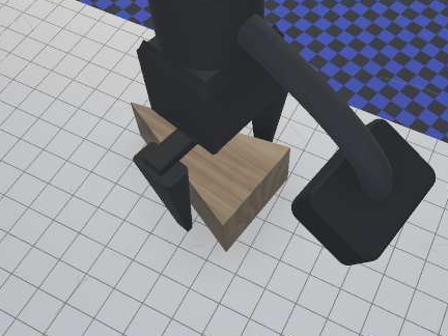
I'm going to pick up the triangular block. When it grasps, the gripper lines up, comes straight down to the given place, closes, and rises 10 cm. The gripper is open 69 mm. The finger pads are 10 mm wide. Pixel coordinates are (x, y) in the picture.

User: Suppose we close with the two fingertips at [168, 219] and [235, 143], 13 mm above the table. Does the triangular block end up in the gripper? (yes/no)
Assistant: yes
